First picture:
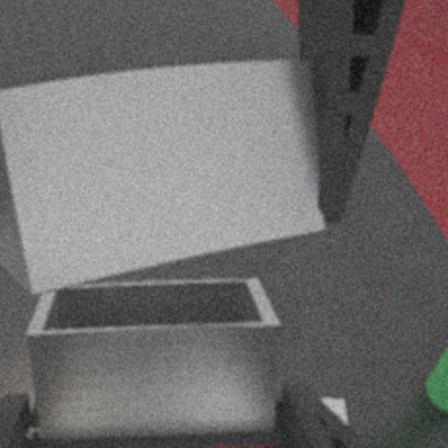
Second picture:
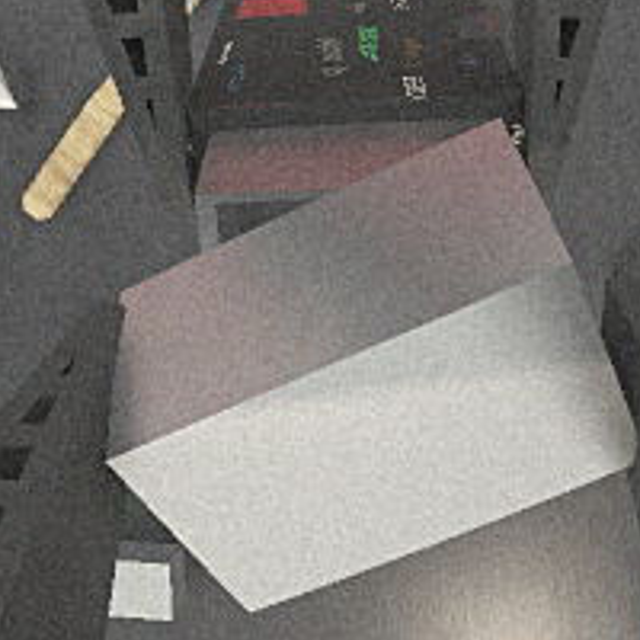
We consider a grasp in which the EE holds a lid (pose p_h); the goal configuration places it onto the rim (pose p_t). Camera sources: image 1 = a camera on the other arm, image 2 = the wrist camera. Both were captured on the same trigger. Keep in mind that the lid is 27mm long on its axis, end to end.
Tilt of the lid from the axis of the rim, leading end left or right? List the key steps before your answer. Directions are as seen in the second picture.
Leading end at [356, 295]
20 mm back along its center line: [380, 414]
If it were straight, that would be at [359, 403]
The difference has a component of 20.5 px right
At about 10.06 px/mm, that's 20.5 / 10.06 = 2.0 mm
Its back end leans asin(2.0 / 20) = 6° that way, so its leading end points left
Final answer: left
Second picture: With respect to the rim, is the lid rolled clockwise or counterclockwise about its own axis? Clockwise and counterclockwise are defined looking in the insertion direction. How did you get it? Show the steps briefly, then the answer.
Across its leading end, its midline runs from [183, 371] to [541, 214]
Matched to the rim, that would run from [158, 316] to [550, 276]
So it's rolled about 22° counterclockwise
Final answer: counterclockwise
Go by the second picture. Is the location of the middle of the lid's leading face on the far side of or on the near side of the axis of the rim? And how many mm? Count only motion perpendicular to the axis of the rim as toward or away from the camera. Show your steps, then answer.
The second picture: leading end at [356, 295], rim at [361, 264]
The first picture: leading end at [154, 244], rim at [152, 303]
Let g be the gap along the axis, d the offset away from the second picture's camera, and s the offset to the right in the second picture
s ≈ -0.7 mm
In the second picture it looks 3.4 mm out along the axis: 0.51 g + 0.86 d = 3.4
In the first picture it looks 9.3 mm out along the axis: 0.93 g + 0.37 d + 0.01 s = 9.3
Solving: g = 11.0 mm, d = -2.6 mm
Final answer: near side, 2.6 mm
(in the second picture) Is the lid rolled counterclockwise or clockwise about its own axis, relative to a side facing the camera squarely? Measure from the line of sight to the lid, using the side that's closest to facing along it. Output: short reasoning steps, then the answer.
Across its leading end, its midline runs from [183, 371] to [541, 214]
Square to the camera, that would run from [163, 334] to [550, 257]
So it's rolled about 16° counterclockwise
Final answer: counterclockwise
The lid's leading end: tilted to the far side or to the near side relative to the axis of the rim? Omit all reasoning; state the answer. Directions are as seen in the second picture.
near side
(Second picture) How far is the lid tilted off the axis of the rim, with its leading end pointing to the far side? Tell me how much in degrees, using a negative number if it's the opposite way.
-5
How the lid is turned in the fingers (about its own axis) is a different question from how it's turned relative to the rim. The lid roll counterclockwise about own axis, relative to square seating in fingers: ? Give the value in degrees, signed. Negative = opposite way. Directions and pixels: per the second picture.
22
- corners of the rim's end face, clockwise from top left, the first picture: [44, 287], [257, 278], [280, 325], [25, 335]
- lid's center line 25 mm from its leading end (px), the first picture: [131, 88]
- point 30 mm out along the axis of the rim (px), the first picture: [145, 125]
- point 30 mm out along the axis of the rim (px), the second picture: [367, 416]
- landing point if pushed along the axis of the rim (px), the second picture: [355, 247]
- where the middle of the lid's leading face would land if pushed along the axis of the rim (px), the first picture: [156, 308]
